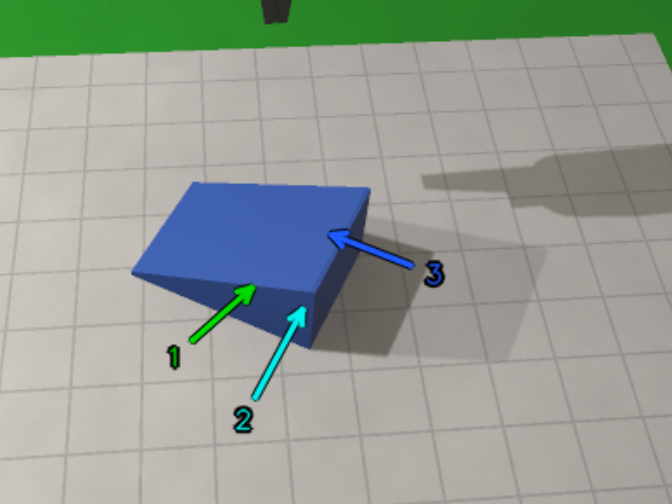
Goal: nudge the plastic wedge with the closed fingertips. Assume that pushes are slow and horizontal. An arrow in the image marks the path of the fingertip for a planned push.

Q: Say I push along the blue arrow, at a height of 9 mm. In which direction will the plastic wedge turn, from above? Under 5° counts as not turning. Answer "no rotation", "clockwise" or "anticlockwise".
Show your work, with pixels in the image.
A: The push goes from [411, 265] to [331, 234].
In the image, it goes mostly left.
The center of mass is at [273, 253]. Projected to the push's height, it's at [273, 261].
The push's line passes above the center of mass.
Pushing left, above the center of mass, turns it counterclockwise.
Answer: anticlockwise
